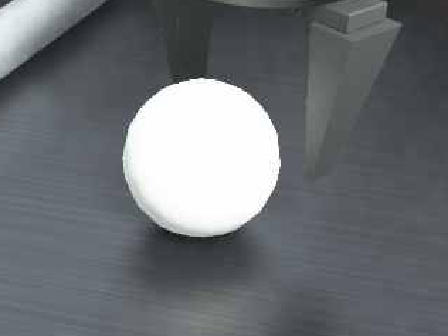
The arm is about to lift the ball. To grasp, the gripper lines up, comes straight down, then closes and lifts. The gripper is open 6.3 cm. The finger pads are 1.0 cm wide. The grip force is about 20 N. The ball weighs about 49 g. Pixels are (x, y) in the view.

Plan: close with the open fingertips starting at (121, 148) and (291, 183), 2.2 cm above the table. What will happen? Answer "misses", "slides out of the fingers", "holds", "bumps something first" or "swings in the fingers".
holds
